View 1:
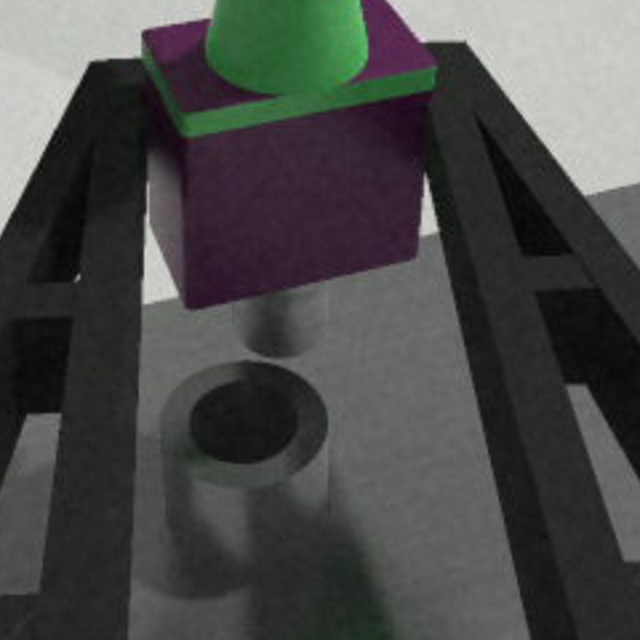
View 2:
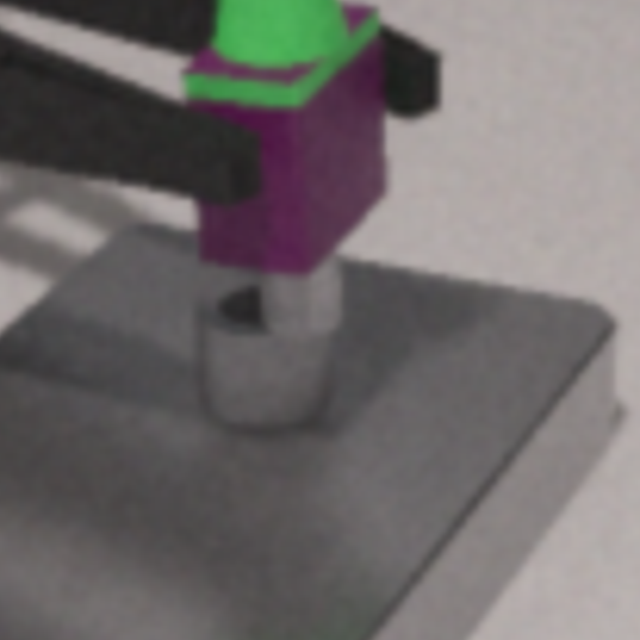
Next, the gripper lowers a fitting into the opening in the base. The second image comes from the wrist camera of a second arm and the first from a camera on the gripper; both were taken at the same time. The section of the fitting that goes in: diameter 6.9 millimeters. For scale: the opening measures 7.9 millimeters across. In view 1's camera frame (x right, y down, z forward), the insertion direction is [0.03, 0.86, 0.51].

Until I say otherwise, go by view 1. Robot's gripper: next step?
Tilt the fitting's top 2° to the left, pivoting on its bottom. Shift the fitting 2.9 mm to the left and 7.4 mm toward the viewer. Then guide it straight in.

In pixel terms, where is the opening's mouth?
[243, 421]

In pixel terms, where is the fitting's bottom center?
[279, 326]

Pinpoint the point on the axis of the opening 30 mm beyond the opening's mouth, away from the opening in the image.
[227, 66]

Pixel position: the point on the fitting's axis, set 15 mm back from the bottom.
[283, 169]

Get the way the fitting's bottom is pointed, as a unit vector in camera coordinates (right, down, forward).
[0.00, 0.84, 0.54]

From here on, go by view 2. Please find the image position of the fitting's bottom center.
[302, 320]

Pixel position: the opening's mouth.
[262, 305]

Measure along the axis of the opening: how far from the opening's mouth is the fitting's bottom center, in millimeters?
2.1 mm

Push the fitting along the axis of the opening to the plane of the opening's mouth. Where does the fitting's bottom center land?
[303, 341]

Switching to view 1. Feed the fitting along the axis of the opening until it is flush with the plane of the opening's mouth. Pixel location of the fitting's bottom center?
[280, 347]

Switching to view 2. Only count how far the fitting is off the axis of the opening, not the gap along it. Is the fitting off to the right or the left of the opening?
It's off to the right.

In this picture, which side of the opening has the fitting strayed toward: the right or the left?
It has strayed toward the right.

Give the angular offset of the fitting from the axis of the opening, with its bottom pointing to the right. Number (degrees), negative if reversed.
3

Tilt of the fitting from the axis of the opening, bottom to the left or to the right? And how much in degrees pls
3° right
